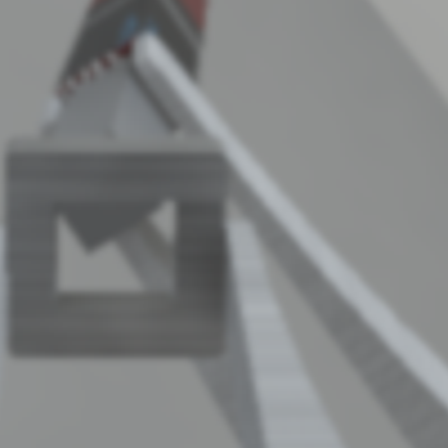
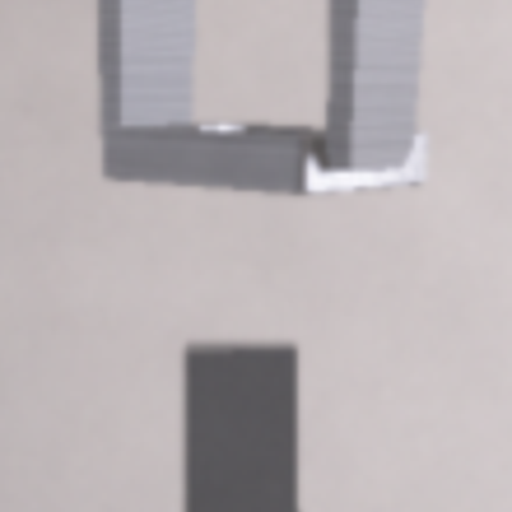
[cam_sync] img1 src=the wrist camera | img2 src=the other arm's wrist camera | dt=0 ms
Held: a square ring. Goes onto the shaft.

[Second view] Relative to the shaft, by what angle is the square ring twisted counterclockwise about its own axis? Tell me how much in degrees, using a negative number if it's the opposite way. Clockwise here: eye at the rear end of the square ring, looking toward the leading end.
-34.6
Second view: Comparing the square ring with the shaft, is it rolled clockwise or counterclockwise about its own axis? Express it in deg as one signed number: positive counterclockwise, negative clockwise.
-34.6
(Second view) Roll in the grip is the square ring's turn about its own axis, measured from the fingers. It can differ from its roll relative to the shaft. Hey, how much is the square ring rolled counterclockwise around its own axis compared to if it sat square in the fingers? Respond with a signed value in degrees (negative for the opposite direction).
0.0
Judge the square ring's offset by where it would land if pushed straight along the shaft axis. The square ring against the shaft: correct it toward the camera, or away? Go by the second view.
away
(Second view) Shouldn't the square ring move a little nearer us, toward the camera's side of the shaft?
No
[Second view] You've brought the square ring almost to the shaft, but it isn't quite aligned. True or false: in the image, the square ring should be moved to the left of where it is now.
True
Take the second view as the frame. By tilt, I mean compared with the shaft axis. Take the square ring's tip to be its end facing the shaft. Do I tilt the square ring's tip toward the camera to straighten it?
Yes.
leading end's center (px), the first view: (115, 238)
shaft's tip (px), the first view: (100, 193)
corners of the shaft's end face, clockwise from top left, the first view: (35, 180), (112, 130), (165, 206), (88, 255)
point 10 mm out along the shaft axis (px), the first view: (91, 226)
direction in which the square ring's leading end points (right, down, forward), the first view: [-0.01, -0.22, 0.97]
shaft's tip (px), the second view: (240, 345)
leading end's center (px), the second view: (266, 181)
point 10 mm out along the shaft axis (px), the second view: (239, 225)
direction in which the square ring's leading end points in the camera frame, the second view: [-0.03, 0.99, 0.15]
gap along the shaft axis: 13.5 mm
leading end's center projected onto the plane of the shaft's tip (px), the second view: (267, 346)
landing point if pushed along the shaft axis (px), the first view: (126, 192)
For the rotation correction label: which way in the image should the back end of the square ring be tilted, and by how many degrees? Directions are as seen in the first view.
Left, 4.7°
